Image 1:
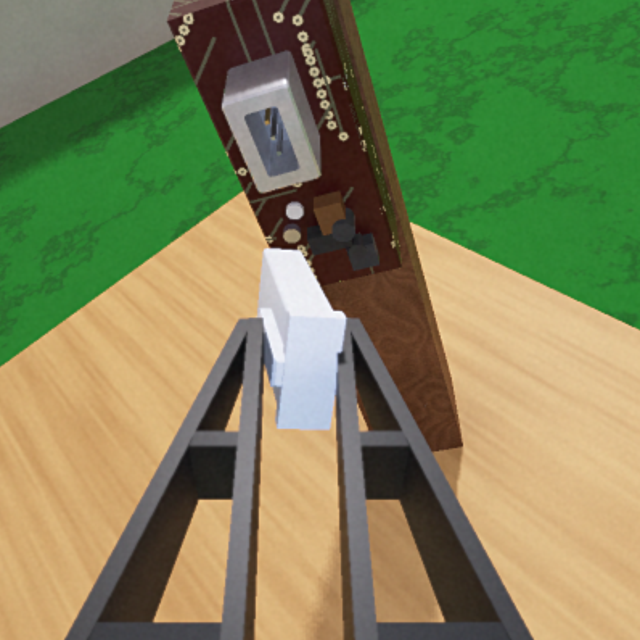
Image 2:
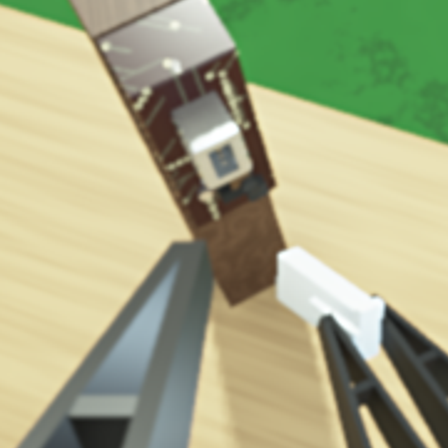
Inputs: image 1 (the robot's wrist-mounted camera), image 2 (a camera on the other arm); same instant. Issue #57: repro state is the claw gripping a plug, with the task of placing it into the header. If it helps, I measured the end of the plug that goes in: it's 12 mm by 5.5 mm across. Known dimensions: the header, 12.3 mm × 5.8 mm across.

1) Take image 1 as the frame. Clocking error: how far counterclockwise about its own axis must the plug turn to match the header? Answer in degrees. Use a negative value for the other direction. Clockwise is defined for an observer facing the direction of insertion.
26

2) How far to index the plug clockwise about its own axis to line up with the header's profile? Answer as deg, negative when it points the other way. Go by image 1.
-26

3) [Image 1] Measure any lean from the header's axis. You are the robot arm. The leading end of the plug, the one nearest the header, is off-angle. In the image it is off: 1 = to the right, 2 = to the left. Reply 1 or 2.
2

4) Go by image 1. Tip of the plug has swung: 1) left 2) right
1

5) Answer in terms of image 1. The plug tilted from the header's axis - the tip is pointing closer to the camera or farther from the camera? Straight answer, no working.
Farther

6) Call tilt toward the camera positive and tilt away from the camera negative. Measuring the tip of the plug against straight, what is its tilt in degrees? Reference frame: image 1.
-23°

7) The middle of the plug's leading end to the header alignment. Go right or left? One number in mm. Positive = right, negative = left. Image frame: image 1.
-2

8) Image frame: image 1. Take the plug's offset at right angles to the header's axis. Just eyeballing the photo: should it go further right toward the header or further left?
It should go further left.

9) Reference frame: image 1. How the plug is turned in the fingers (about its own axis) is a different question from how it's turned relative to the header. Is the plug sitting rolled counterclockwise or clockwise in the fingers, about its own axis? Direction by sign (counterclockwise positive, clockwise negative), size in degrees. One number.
-7

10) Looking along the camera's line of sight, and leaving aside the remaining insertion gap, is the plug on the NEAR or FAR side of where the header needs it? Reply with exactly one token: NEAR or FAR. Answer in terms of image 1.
FAR
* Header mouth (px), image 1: [272, 143]
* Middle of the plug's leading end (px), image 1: [278, 289]
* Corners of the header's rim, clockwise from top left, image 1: [243, 115], [276, 105], [300, 169], [269, 177]
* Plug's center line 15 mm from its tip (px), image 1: [293, 329]
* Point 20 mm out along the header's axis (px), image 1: [267, 215]
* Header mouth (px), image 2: [224, 161]
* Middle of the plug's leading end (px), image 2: [287, 272]
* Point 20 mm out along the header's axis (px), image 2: [263, 228]
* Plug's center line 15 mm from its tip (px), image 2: [330, 304]
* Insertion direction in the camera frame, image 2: [-0.51, -0.78, 0.37]
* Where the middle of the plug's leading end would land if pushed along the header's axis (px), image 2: [229, 175]
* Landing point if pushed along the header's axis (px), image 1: [284, 173]
